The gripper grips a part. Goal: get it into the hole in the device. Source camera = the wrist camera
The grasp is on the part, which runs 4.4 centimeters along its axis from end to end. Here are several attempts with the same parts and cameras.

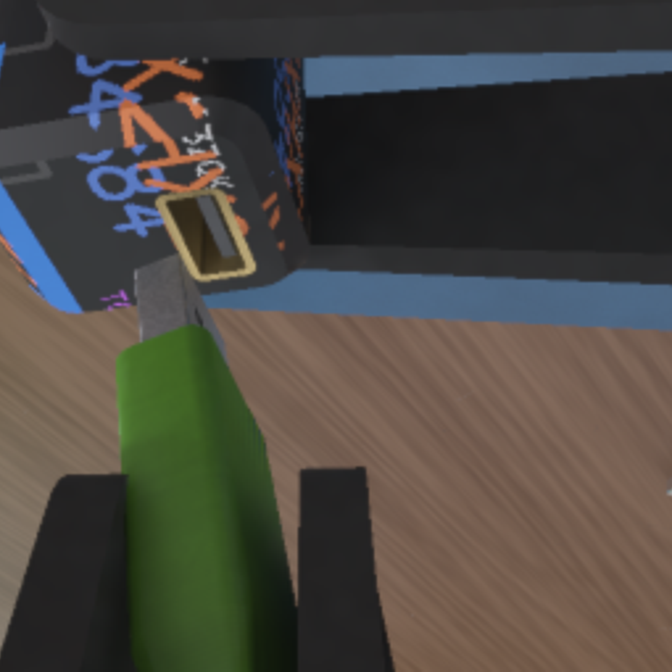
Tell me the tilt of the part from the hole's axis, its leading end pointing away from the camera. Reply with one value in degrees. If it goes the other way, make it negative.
17
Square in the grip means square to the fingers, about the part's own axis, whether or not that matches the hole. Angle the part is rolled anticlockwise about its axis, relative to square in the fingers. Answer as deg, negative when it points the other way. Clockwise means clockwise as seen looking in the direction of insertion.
17
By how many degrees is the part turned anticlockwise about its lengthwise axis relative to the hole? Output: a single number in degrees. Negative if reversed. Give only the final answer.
4
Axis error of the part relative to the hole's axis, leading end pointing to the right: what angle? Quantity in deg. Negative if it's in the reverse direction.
-7
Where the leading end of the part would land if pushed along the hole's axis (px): (183, 250)

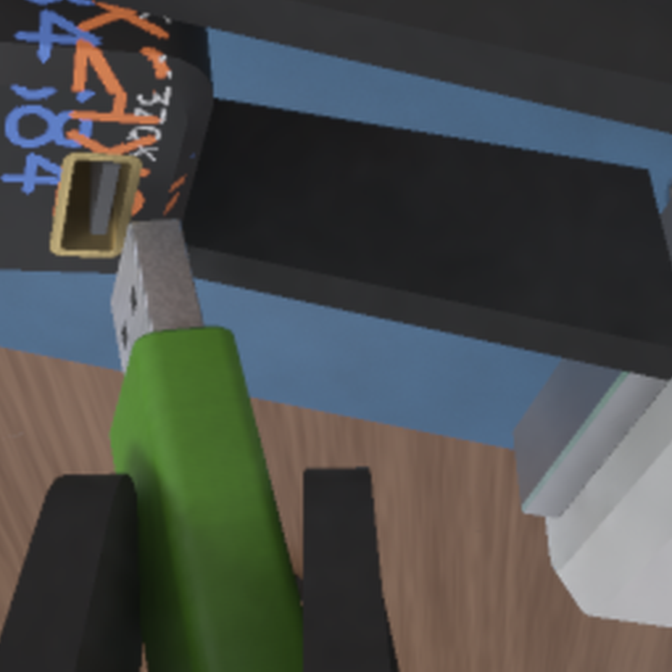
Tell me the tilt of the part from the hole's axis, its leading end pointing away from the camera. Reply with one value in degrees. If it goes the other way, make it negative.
-1
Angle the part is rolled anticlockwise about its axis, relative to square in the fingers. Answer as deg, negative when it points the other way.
-16
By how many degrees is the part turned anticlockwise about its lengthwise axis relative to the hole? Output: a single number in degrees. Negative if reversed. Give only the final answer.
0
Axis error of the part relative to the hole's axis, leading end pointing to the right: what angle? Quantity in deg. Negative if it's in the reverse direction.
-8
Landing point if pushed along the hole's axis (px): (143, 237)

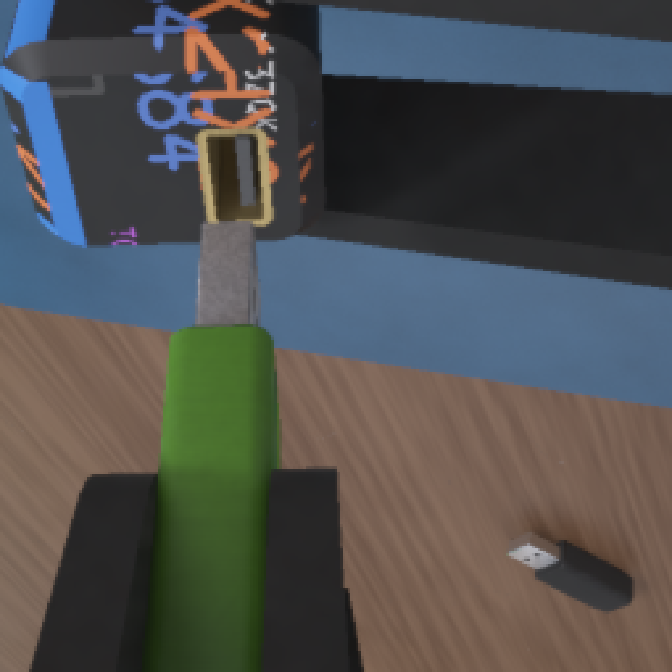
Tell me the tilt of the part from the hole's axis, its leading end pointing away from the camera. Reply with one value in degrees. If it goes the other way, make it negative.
0
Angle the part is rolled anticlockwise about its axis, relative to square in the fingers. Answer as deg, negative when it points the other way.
0
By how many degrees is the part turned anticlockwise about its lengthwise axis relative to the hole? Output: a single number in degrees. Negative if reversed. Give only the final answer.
0
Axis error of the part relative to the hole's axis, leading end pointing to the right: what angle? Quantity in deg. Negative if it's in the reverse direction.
0
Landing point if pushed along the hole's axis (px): (235, 179)

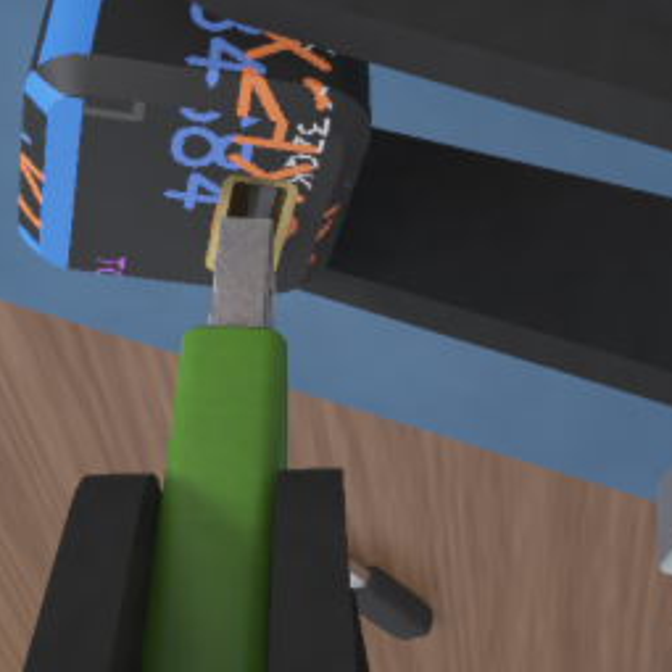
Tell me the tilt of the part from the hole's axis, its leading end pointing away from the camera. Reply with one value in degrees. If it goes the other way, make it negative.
-1
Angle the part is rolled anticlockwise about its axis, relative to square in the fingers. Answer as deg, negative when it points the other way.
-1
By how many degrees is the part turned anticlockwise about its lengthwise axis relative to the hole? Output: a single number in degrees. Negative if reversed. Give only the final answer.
11
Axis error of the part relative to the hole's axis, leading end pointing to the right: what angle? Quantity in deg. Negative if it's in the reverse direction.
1
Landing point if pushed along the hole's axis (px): (250, 238)

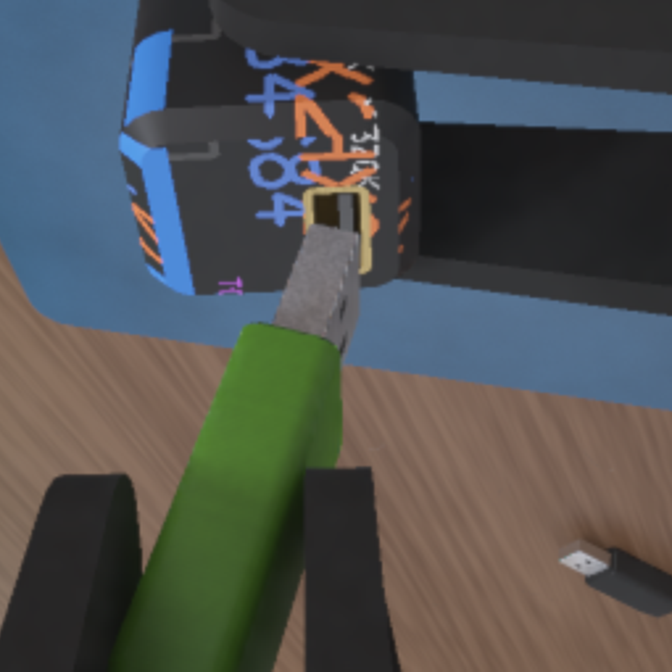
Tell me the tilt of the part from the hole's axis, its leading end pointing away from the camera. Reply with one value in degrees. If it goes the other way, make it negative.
0
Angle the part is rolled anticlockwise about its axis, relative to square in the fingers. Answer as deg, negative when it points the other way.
0
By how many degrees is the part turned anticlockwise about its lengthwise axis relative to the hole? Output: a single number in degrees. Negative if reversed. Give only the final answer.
-1
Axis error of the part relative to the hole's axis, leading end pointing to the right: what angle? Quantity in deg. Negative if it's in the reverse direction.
18
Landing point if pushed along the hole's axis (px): (332, 167)

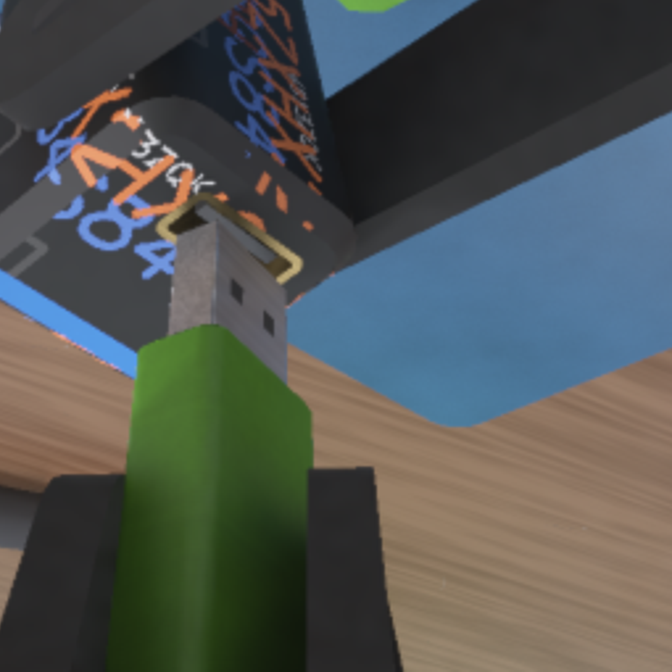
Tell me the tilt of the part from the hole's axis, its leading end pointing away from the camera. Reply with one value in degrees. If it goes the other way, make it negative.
-7
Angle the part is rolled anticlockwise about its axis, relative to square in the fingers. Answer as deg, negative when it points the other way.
28
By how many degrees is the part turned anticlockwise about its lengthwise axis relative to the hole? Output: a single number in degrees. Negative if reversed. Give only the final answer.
-11
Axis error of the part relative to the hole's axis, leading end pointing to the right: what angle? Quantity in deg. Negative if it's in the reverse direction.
7
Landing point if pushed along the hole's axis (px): (231, 246)

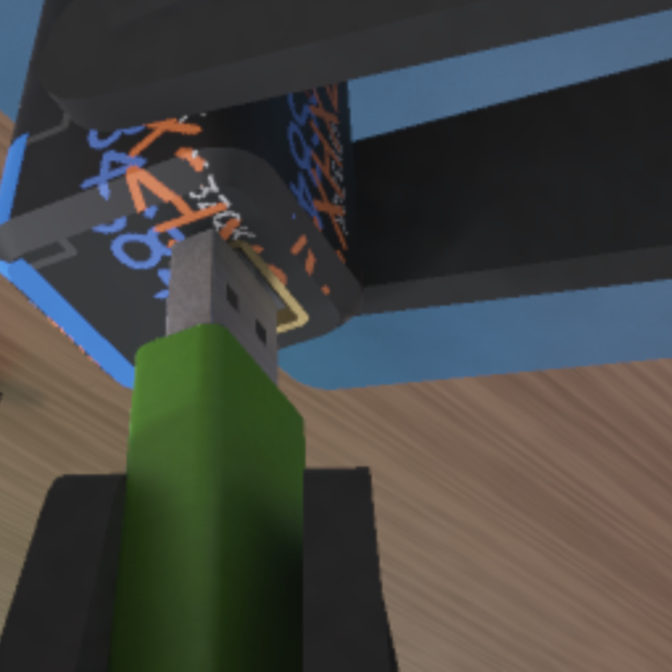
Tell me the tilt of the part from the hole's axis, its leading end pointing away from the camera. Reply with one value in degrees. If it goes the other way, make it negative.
3
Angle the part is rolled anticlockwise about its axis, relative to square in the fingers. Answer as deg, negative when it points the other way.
25
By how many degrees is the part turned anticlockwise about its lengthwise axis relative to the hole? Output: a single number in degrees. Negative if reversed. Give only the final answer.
0
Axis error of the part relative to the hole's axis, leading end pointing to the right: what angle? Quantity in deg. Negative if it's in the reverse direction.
-1
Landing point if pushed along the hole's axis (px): (225, 264)

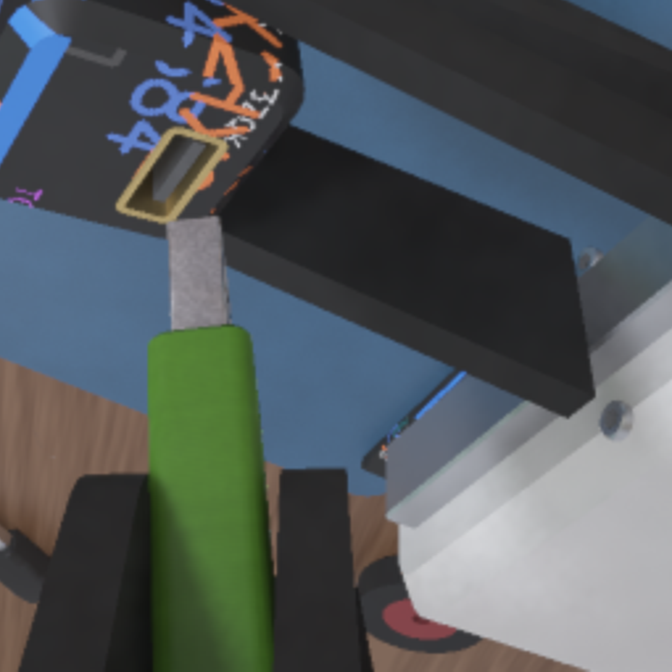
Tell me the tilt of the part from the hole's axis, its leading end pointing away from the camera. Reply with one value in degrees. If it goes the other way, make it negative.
0
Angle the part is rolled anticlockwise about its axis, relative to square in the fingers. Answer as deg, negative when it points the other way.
0
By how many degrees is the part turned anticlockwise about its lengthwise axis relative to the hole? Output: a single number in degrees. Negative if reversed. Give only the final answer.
31
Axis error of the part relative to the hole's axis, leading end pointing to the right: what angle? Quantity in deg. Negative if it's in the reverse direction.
-1
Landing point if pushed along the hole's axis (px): (194, 148)
